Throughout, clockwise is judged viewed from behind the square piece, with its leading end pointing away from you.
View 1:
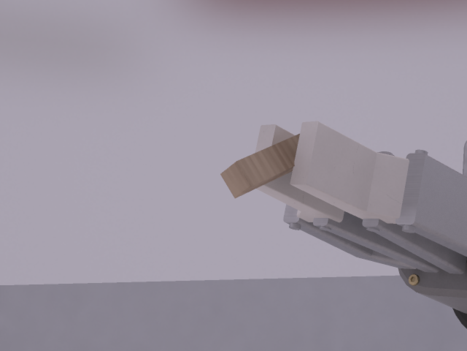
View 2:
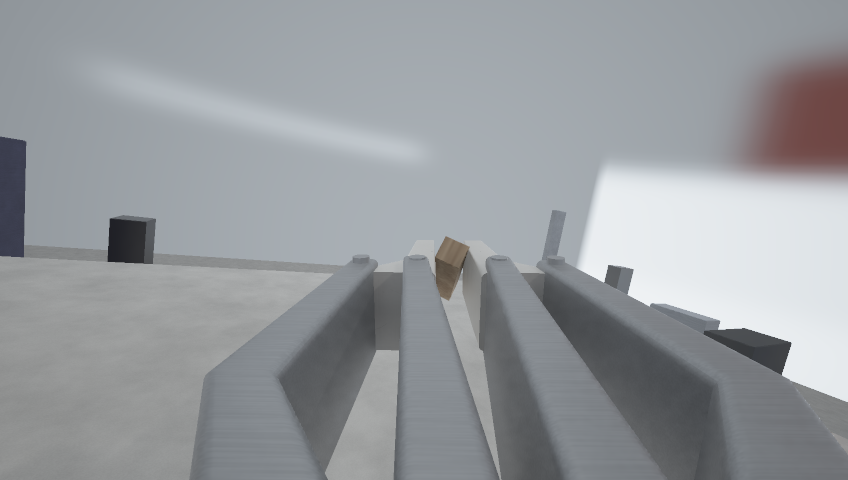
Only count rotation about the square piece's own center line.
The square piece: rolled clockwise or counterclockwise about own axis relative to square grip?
Clockwise
